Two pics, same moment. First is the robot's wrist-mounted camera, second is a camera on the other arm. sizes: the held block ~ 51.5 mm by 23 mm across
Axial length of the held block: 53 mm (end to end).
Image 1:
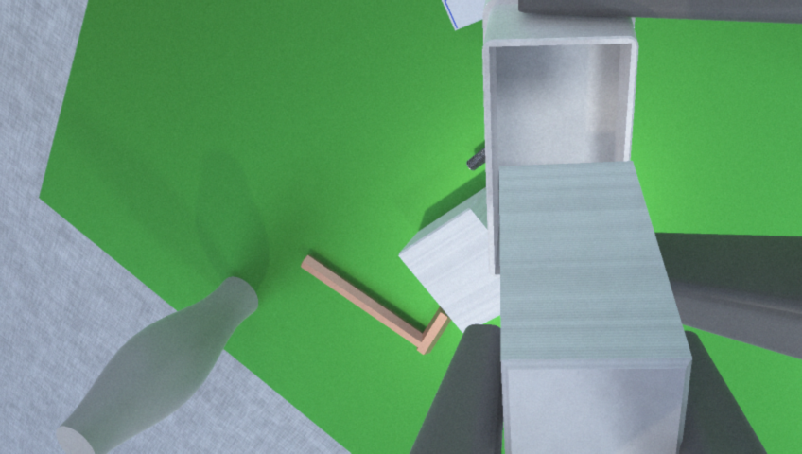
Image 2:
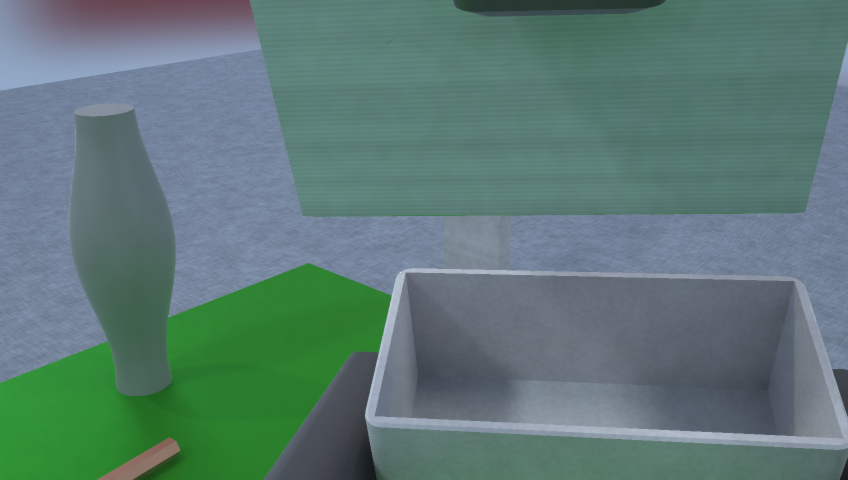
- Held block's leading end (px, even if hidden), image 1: (563, 279)
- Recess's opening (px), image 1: (556, 169)
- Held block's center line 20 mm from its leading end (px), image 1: (571, 348)
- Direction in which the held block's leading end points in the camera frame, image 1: [0.10, -0.54, 0.84]
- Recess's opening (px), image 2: (596, 344)
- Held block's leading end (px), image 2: (543, 155)
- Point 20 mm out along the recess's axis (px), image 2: (603, 229)
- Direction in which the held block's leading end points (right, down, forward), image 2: [0.10, 0.75, 0.66]
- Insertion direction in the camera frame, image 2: [0.08, 0.78, 0.62]
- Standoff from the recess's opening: 31.4 mm
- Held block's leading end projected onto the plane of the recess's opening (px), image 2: (542, 348)
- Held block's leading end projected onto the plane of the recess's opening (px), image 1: (561, 198)
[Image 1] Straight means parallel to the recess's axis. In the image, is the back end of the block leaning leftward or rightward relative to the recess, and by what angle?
Rightward, 3°
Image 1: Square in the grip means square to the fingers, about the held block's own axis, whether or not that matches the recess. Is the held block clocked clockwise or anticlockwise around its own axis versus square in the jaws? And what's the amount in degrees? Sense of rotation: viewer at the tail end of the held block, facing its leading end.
1° anticlockwise
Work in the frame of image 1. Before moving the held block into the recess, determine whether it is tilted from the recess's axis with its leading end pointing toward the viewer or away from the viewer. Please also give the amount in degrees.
1° toward
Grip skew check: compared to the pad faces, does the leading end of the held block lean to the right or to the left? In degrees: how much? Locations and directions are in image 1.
3° left
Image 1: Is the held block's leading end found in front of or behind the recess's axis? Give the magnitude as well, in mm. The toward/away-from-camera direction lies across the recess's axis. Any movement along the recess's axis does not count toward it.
7.3 mm behind
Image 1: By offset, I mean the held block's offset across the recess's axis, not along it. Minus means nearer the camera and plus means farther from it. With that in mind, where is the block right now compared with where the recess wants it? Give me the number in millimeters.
+7.3 mm
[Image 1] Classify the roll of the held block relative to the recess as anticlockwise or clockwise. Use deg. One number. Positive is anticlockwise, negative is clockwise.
1
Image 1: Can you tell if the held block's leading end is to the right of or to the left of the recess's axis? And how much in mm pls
0.8 mm right
